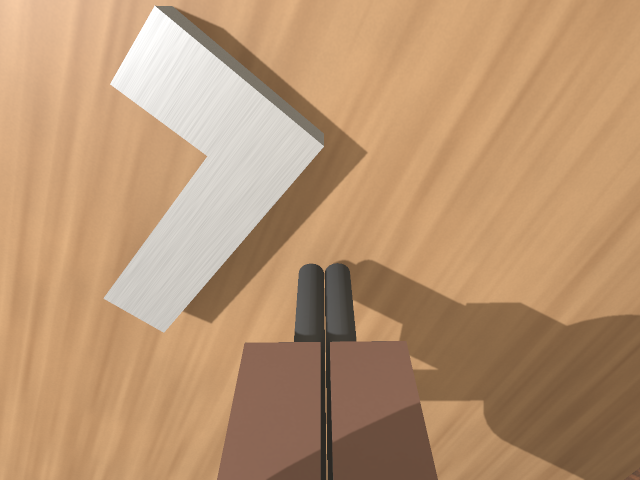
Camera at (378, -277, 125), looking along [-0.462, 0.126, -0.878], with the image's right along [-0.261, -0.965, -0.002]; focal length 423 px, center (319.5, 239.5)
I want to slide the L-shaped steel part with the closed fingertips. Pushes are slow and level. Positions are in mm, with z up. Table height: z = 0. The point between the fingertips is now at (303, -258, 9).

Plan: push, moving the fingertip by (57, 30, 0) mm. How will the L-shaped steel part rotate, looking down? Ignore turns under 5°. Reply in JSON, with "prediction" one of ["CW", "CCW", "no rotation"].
{"prediction": "CCW"}

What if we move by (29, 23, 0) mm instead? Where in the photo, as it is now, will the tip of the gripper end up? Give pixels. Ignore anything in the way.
(225, 218)

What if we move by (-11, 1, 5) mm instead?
(330, 314)
